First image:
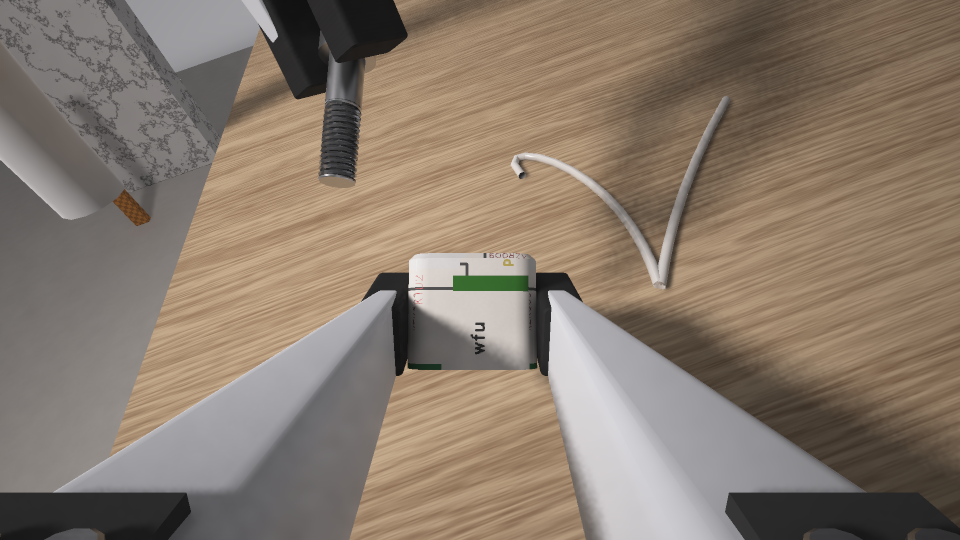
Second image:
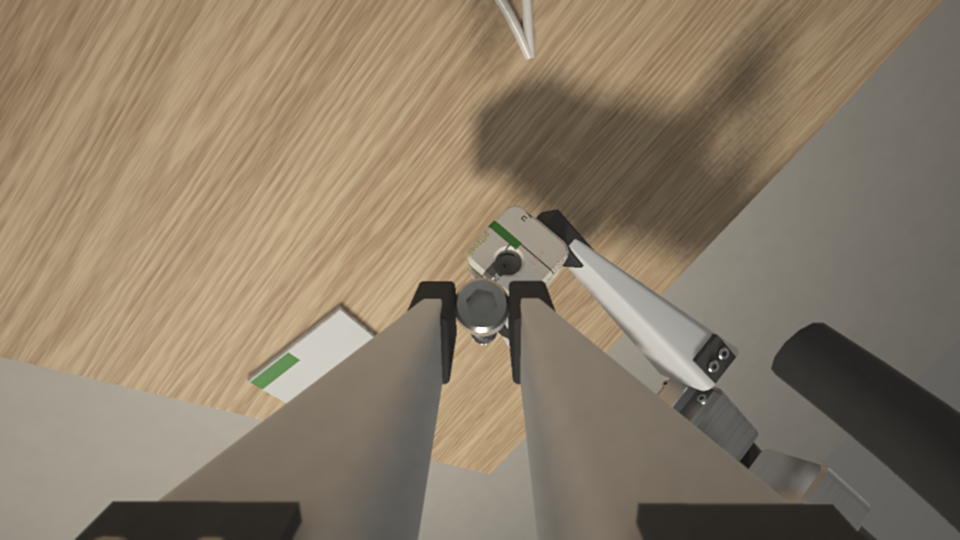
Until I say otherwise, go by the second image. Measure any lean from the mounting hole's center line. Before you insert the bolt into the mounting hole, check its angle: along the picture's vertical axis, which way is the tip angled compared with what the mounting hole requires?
Down
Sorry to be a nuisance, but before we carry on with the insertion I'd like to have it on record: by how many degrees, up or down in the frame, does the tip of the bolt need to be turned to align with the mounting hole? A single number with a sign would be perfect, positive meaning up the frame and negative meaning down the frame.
+3°
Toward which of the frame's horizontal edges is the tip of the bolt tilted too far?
Toward the bottom edge
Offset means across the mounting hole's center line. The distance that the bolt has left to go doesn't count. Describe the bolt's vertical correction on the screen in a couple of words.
Move it up
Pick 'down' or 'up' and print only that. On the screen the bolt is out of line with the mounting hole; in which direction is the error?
down
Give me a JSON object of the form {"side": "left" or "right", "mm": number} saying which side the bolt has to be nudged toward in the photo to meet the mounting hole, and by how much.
{"side": "right", "mm": 10}
